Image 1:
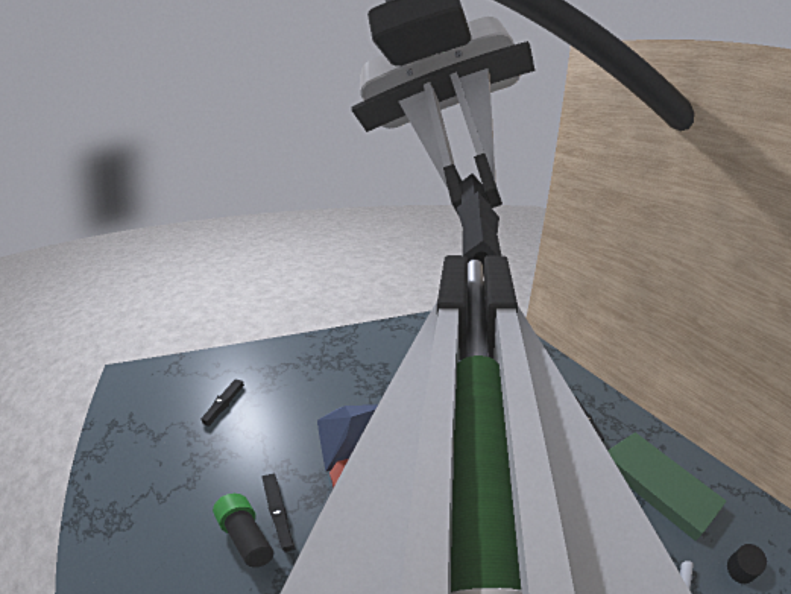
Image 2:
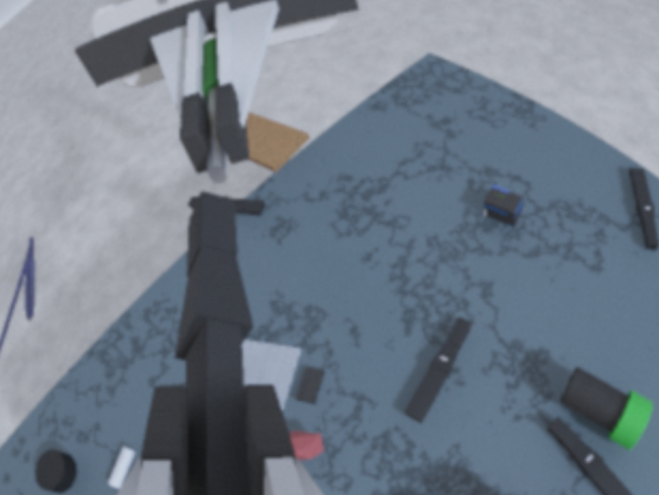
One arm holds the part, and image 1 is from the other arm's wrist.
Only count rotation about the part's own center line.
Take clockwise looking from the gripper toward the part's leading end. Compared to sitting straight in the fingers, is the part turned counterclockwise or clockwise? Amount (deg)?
clockwise, 19 degrees
